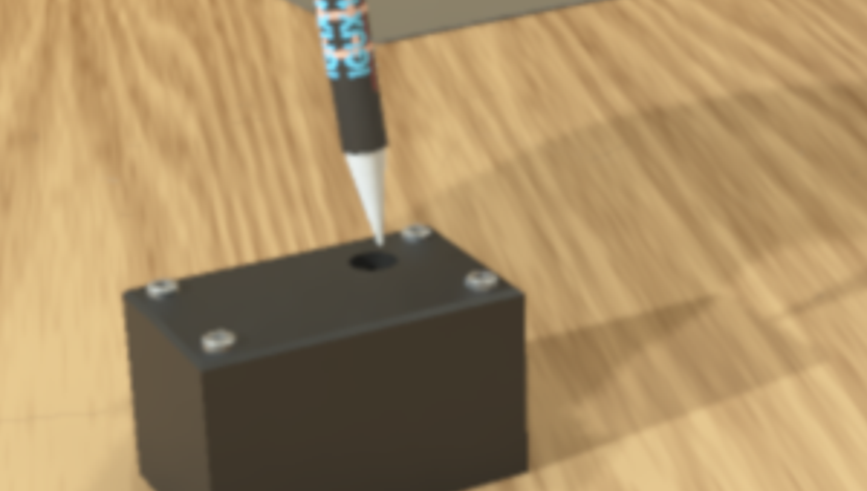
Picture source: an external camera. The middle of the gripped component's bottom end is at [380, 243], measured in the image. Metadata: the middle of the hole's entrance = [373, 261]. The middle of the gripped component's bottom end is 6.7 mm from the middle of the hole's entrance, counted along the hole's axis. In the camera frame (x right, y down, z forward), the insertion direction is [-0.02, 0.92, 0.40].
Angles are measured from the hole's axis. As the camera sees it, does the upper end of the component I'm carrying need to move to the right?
Yes
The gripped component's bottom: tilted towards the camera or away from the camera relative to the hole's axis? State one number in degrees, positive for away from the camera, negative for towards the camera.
-4
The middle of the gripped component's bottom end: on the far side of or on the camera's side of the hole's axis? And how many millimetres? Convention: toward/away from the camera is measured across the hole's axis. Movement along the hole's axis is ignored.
Camera's side, 7.9 mm
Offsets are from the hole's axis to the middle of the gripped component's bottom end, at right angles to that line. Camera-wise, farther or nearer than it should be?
Nearer
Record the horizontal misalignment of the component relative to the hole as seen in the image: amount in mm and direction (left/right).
1.5 mm right
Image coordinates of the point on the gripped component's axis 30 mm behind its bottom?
[353, 76]
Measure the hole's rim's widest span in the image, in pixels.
50 px
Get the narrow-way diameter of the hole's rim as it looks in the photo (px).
19 px
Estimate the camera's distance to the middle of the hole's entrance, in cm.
40.0 cm
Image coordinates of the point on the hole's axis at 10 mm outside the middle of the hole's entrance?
[370, 208]
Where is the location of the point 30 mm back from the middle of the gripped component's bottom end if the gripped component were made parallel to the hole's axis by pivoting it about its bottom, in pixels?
[373, 78]
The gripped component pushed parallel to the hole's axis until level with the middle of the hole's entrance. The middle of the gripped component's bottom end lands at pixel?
[382, 278]
